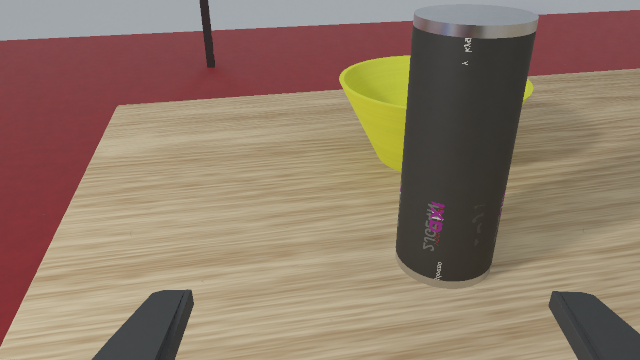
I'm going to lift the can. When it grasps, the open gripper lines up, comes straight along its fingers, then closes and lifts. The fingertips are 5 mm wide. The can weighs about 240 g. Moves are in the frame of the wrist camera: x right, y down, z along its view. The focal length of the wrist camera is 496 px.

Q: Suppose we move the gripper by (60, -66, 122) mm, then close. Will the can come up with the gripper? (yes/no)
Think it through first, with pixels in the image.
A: Open fingertips: (376, 105) and (556, 105)
Their height above the table: 90 mm
Way in: clear.
The fingers overlap it by 32 mm from their tips.
Width at the pads: 52 mm
Once gripped, the pads press on it head-on.
Weight: about 240 g
Center of mass: (456, 151)
The pads can hold that.
Answer: yes

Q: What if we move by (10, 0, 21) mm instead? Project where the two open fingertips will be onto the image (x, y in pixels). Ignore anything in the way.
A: (244, 279) and (548, 280)

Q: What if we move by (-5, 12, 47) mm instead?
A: (213, 298) and (471, 300)

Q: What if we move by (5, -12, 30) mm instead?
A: (233, 235) and (519, 236)

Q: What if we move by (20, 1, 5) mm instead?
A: (276, 293) and (619, 295)
